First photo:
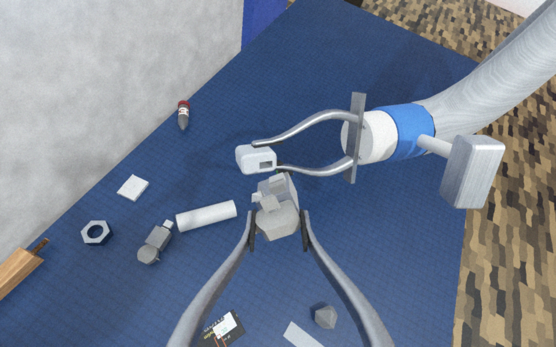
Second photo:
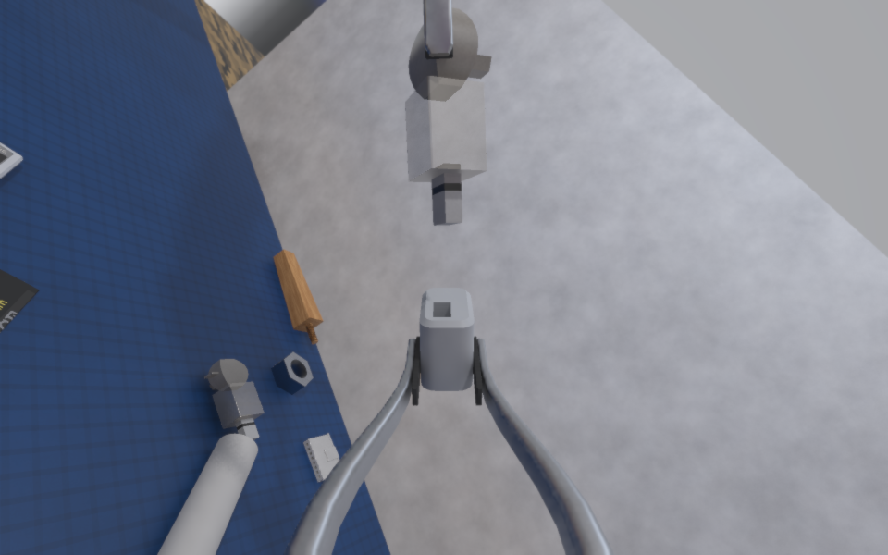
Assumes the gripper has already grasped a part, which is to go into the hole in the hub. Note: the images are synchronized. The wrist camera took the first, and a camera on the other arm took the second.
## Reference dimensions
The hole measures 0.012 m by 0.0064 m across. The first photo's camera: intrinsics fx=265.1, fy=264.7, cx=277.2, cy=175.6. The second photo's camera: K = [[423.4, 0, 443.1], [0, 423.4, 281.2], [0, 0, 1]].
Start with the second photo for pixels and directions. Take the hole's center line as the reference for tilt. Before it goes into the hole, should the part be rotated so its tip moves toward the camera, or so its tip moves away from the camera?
It should be rotated so its tip moves away from the camera.
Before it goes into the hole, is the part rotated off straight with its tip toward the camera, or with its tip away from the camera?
It's rotated with its tip toward the camera.
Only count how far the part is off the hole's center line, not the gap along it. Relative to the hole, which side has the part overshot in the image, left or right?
Right
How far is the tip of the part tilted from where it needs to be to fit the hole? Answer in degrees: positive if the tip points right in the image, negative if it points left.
+2.3°
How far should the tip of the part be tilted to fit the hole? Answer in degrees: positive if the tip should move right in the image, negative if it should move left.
-2.3°
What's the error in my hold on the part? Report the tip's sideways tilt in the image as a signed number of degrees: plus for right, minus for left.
2.3°
